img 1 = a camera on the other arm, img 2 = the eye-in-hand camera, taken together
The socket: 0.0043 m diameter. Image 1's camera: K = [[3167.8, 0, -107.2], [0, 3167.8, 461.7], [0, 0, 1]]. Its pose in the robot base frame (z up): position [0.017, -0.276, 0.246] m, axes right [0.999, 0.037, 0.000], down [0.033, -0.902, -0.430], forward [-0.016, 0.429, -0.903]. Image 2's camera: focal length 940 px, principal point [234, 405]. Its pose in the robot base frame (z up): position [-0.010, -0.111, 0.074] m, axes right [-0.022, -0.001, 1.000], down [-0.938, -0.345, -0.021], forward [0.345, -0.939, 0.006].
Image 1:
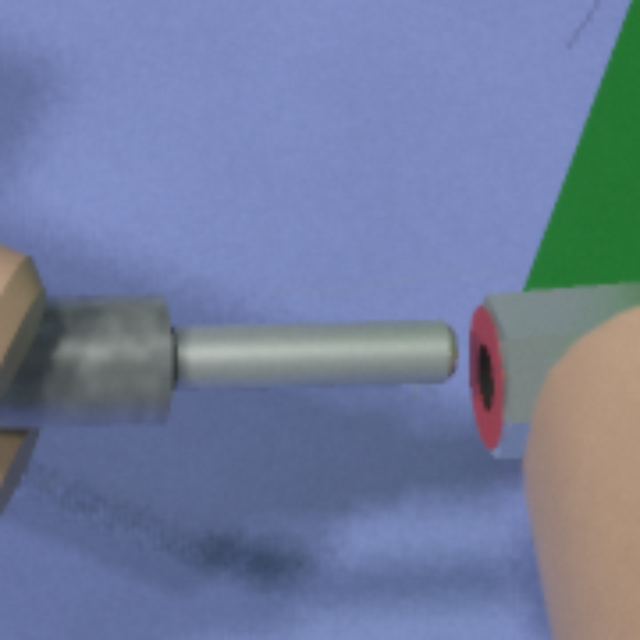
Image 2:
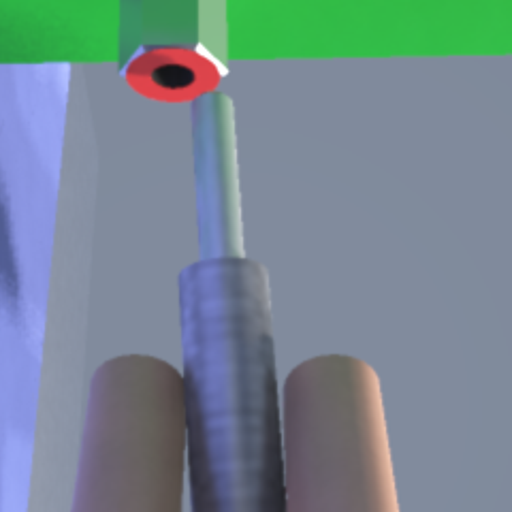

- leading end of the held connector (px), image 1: [452, 351]
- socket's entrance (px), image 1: [486, 377]
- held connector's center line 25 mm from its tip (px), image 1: [49, 361]
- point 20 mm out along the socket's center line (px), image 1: [169, 403]
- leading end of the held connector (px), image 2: [211, 99]
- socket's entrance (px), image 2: [173, 76]
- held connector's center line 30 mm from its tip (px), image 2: [231, 404]
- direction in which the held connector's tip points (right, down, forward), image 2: [-0.07, -0.96, 0.26]
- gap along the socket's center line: 3 mm
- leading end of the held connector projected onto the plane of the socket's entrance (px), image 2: [210, 74]
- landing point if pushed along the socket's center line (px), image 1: [495, 347]

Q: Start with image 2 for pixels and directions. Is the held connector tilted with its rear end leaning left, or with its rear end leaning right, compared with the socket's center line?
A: right

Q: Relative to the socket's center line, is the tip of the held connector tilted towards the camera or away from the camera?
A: away

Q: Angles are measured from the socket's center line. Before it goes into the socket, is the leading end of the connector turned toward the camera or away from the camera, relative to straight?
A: away

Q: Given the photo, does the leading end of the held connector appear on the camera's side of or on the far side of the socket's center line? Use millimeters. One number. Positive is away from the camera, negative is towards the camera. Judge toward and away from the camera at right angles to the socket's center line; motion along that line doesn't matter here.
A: 0

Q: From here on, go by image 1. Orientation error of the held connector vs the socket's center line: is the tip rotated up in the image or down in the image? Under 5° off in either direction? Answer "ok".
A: ok

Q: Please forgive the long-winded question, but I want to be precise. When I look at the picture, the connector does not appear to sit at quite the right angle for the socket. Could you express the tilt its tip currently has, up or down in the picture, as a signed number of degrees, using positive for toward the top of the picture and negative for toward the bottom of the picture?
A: -3°
